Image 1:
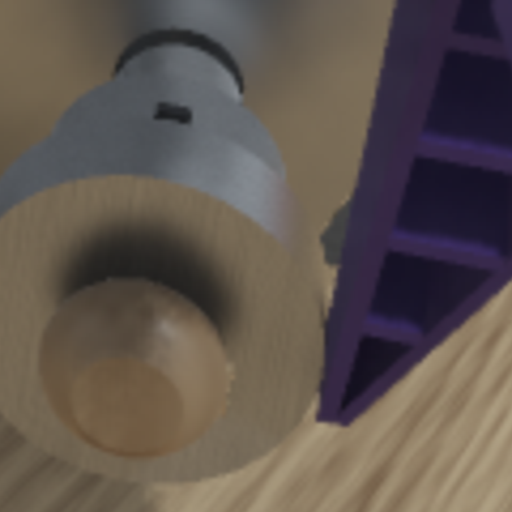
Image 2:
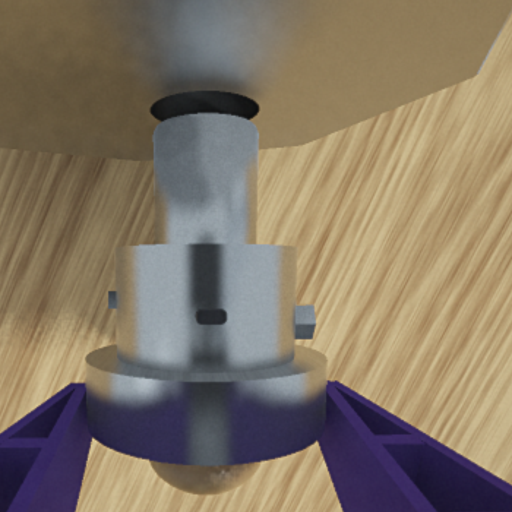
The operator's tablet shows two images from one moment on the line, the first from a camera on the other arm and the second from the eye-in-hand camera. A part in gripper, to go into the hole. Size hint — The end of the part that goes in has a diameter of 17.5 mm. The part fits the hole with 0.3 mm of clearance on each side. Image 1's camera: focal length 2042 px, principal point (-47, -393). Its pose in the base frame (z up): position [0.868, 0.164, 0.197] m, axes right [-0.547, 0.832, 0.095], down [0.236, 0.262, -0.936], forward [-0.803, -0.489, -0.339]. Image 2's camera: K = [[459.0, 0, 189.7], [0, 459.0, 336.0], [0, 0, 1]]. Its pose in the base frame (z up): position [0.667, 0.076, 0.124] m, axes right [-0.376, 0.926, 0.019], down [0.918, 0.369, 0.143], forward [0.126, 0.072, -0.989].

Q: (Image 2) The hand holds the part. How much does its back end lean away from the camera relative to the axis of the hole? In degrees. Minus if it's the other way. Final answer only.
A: 0
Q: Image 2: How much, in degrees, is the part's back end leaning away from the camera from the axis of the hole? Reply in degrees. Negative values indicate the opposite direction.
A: 0
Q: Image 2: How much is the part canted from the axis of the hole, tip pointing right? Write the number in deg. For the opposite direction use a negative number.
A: 0
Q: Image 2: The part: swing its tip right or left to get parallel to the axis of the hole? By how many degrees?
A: 0°
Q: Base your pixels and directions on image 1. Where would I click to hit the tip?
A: (177, 98)
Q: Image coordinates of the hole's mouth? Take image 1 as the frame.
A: (178, 86)
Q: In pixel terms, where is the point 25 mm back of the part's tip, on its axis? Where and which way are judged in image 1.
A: (159, 206)
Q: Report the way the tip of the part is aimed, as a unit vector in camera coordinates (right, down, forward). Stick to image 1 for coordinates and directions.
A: [0.19, -0.32, 0.93]
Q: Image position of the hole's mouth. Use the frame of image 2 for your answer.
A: (204, 111)
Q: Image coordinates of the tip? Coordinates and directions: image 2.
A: (205, 130)
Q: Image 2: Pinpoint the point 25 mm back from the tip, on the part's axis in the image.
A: (205, 281)
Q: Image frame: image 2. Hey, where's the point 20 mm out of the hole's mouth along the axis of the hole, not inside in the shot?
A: (204, 235)
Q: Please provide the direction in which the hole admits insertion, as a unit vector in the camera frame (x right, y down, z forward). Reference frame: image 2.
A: [0.00, -0.99, -0.14]
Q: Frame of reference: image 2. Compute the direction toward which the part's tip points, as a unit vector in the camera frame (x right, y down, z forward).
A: [0.00, -0.99, -0.14]
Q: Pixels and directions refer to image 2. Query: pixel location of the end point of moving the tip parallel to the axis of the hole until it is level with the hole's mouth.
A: (205, 111)
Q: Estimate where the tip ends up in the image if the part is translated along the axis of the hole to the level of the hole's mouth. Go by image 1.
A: (179, 86)
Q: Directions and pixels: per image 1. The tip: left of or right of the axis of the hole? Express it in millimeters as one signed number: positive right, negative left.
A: 0.2
